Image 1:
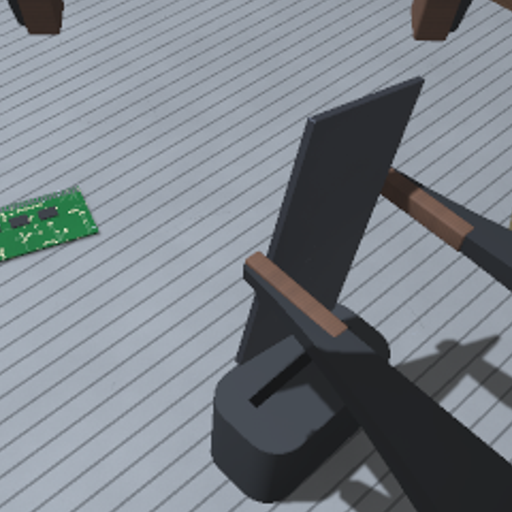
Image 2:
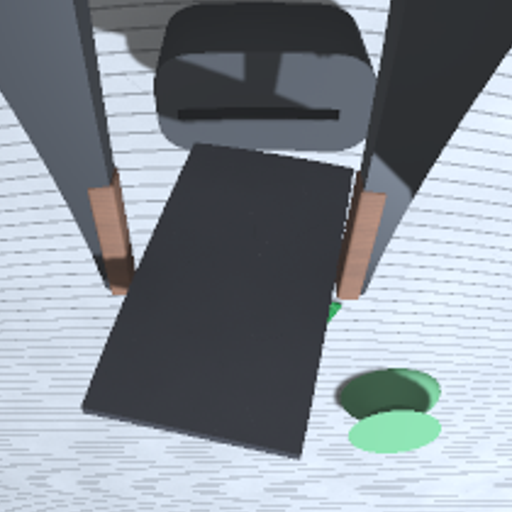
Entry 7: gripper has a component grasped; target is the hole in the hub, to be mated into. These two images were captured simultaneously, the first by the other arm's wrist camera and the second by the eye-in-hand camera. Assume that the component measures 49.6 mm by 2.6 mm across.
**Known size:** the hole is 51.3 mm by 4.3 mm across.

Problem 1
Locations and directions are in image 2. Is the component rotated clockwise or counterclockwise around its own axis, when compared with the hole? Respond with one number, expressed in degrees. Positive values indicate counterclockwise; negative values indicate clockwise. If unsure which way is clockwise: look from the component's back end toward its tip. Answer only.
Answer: -2
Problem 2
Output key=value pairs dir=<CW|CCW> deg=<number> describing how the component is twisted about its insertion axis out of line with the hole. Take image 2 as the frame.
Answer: dir=CW deg=2
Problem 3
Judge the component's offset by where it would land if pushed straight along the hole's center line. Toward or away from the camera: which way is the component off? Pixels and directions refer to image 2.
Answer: Away from the camera
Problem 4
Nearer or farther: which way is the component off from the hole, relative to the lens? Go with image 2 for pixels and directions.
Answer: Farther
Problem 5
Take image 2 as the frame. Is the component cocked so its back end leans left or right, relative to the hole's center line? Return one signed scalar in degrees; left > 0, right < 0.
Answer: 12
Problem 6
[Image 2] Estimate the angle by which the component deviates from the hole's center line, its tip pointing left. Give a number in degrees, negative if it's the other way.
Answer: -12
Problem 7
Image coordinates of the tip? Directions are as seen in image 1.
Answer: [286, 334]
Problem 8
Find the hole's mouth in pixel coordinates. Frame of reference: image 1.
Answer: [301, 362]
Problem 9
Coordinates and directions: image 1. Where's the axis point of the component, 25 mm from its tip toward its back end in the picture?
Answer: [304, 284]
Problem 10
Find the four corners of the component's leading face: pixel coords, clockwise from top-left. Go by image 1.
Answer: [234, 361], [328, 305], [333, 309], [239, 366]
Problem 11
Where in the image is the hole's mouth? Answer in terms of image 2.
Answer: [258, 113]
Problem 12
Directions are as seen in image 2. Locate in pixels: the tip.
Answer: [273, 156]
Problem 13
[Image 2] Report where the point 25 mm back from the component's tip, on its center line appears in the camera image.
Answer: [257, 207]
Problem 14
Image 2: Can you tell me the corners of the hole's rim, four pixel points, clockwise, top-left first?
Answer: [177, 109], [339, 109], [338, 120], [178, 120]
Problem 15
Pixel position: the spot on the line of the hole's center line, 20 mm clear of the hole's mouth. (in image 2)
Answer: [260, 148]
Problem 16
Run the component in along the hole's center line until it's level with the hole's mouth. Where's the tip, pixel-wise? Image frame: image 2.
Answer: [271, 127]
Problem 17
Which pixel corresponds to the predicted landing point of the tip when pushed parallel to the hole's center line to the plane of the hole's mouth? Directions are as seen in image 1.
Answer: [282, 359]
